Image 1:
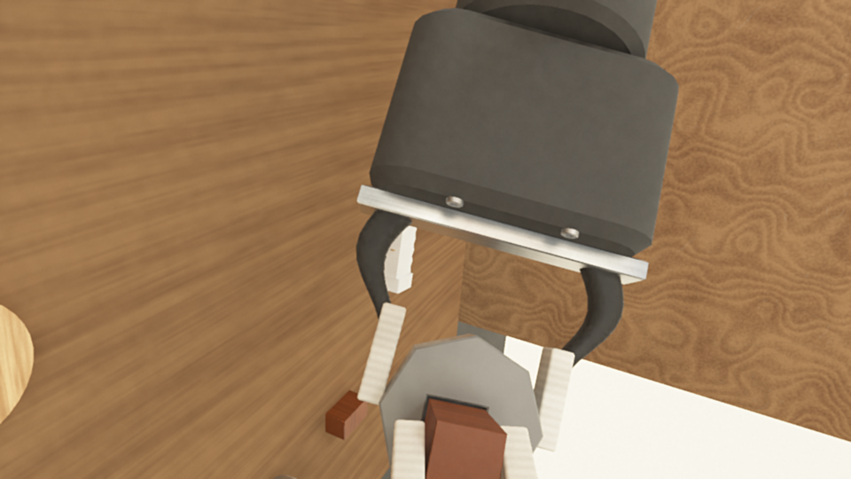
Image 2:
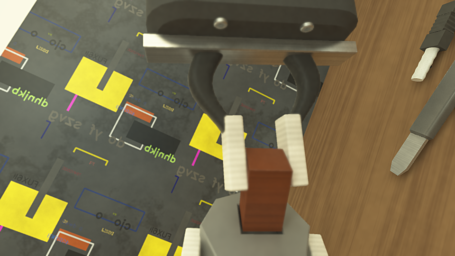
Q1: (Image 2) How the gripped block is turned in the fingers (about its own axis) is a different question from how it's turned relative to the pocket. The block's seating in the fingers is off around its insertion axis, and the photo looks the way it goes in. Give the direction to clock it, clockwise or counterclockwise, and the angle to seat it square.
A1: counterclockwise, 8°

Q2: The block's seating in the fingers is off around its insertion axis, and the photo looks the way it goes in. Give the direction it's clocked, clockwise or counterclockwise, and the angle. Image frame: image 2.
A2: clockwise, 8°
